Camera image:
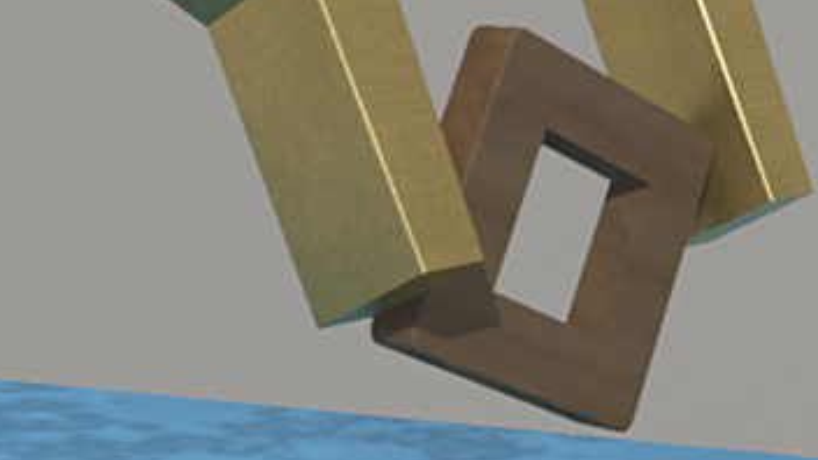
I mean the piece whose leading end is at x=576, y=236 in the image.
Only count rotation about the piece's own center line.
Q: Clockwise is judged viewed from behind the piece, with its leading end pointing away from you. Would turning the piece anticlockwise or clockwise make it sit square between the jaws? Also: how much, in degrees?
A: clockwise, 27 degrees
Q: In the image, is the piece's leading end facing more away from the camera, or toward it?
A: toward
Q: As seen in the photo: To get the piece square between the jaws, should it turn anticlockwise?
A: yes
